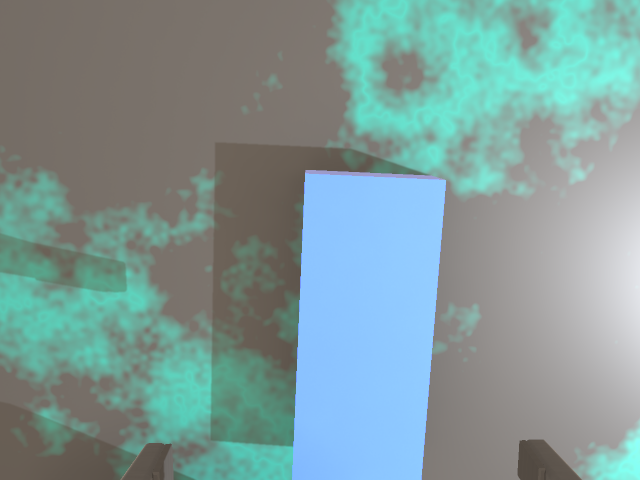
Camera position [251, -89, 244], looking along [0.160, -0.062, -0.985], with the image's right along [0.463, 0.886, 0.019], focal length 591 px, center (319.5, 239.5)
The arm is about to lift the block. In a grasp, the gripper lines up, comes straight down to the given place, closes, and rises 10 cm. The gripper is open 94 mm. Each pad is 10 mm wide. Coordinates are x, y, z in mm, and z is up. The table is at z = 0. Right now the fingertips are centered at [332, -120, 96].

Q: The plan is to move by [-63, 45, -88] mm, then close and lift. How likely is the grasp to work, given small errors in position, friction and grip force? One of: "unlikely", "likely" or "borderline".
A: borderline
